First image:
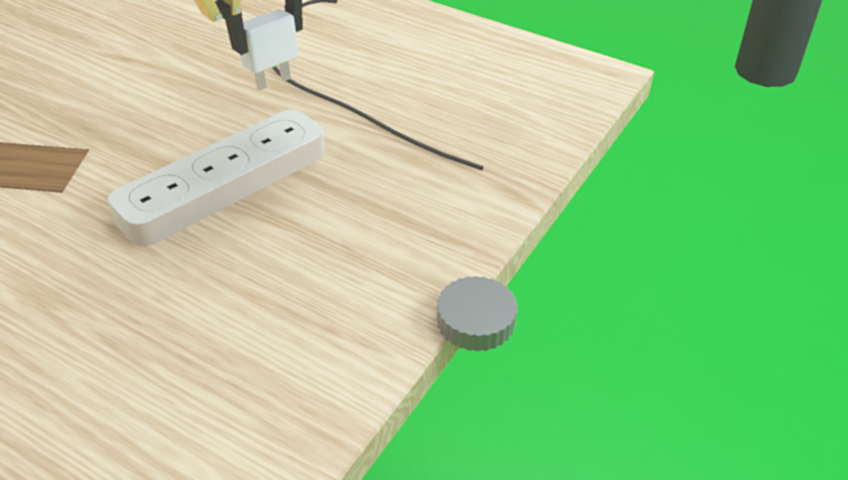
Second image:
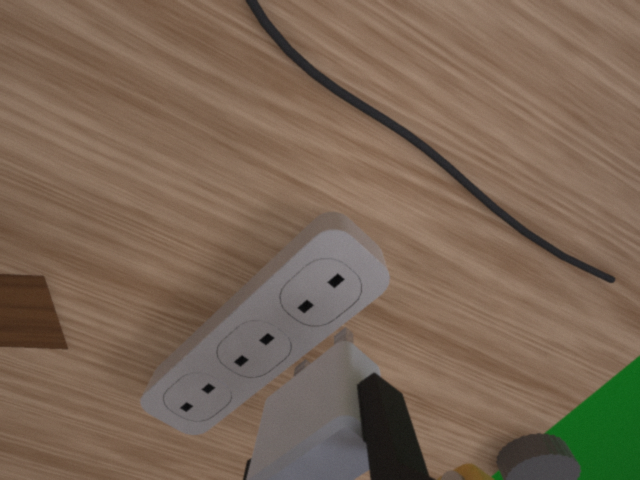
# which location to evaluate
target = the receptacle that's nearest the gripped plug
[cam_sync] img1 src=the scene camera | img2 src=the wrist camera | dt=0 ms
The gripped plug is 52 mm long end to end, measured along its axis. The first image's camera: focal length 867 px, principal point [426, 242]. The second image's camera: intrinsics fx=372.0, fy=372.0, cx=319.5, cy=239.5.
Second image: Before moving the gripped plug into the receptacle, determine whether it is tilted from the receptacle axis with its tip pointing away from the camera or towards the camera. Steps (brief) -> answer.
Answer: If it were straight, the gripped plug would be seen about 43° from end-on
It's seen about 38° from end-on
Its tail end leans 43 - 38 = 5° towards the camera, so its tip points away from the camera
Final answer: Away

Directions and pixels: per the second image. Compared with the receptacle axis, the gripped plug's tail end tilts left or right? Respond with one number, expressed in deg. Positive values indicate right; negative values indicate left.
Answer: -3

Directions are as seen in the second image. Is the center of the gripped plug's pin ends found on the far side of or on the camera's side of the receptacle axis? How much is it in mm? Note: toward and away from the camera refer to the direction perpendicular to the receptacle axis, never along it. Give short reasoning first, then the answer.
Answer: The second image: tip at [323, 350], receptacle at [320, 293]
The first image: tip at [274, 84], receptacle at [277, 135]
Let g be the gap along the axis, d the offset away from the second image's camera, and s the offset to the right in the second image
s ≈ 1.1 mm
In the second image it looks 21.8 mm out along the axis: 0.57 g + 0.82 d = 21.8
In the first image it looks 38.6 mm out along the axis: 0.81 g - 0.57 d - 0.14 s = 38.6
Solving: g = 44.7 mm, d = -4.5 mm
Final answer: 4.5 mm to the camera's side
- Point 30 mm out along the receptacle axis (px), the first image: [273, 103]
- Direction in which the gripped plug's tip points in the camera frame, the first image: [0.03, 0.78, 0.62]
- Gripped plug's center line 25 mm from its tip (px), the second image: [320, 398]
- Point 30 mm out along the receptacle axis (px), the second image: [320, 334]
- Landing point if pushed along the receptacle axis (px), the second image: [322, 286]
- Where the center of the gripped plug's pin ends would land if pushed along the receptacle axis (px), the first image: [280, 131]

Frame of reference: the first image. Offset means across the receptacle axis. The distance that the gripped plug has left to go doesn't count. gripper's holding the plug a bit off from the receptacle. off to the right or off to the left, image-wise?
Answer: to the right

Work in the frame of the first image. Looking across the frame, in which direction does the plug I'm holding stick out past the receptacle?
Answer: To the right.
